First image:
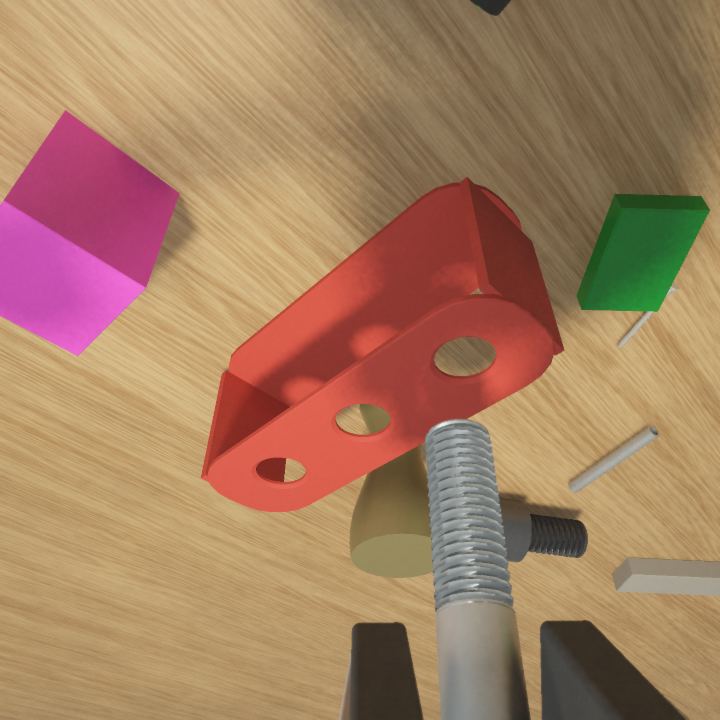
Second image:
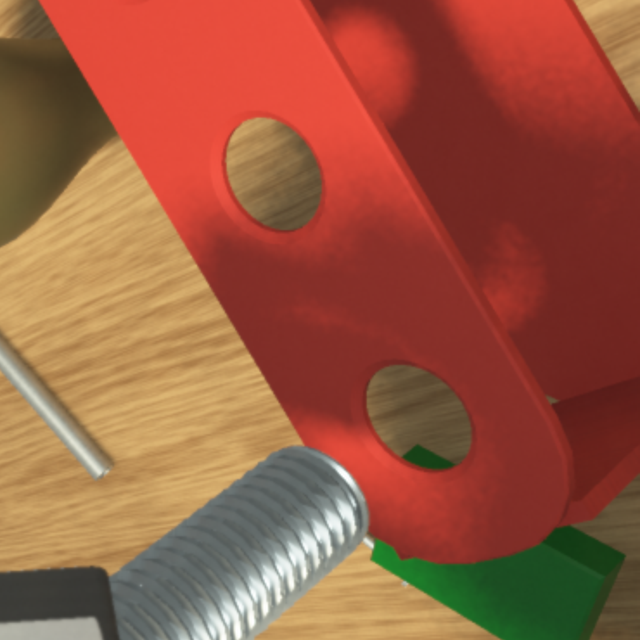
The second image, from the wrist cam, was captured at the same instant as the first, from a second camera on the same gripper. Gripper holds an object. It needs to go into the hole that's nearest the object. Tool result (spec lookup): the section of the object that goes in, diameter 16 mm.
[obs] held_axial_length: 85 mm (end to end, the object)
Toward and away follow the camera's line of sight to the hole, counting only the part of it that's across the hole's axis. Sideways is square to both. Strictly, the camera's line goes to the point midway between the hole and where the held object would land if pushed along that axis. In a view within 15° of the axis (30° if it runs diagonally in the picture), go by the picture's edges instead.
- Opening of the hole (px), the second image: (411, 422)
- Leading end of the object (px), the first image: (457, 437)
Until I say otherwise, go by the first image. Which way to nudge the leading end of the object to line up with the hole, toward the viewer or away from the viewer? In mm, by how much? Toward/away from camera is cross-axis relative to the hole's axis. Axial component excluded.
4 mm away
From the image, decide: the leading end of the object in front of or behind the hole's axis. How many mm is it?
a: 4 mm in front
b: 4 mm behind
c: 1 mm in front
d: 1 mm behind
a
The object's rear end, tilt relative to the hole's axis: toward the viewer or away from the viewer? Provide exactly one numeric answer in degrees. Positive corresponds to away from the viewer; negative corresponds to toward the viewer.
-1
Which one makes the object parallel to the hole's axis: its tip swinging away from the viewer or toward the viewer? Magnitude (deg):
1 degree toward
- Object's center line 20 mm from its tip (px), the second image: (219, 577)
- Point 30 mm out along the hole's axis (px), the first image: (479, 452)
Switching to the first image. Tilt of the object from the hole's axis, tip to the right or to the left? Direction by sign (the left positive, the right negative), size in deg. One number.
-1
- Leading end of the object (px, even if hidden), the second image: (317, 497)
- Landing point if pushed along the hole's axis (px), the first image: (447, 354)
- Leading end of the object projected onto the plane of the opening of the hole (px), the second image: (436, 401)
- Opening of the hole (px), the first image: (465, 361)
